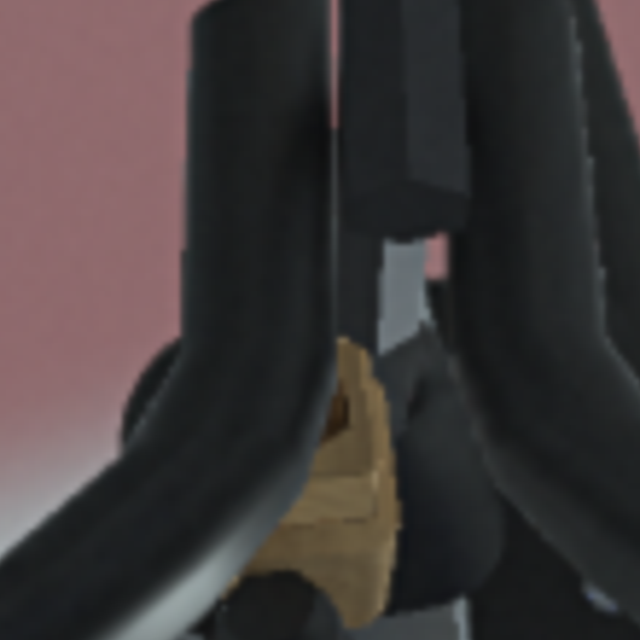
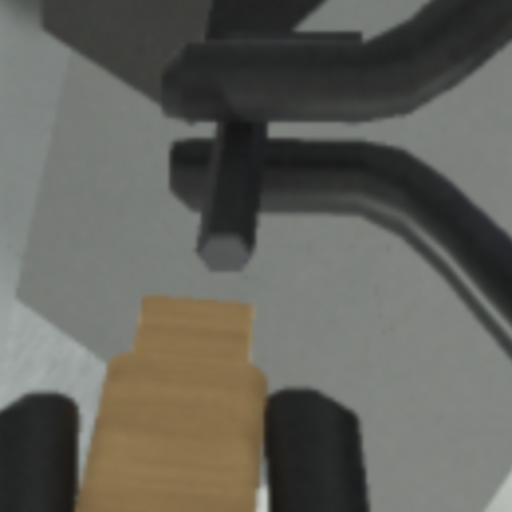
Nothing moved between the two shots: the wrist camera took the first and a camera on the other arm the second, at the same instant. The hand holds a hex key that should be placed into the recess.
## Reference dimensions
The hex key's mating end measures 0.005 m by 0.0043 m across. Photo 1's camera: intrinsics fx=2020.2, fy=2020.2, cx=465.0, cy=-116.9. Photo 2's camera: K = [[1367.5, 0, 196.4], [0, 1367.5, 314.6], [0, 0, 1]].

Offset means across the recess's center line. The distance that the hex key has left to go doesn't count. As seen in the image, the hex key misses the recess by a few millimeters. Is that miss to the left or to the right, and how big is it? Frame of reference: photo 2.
To the right, 1 mm
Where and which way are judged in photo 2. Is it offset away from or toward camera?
Away
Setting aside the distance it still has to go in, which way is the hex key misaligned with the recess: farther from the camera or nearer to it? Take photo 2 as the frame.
Farther
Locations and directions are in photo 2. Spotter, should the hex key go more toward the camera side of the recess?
Yes
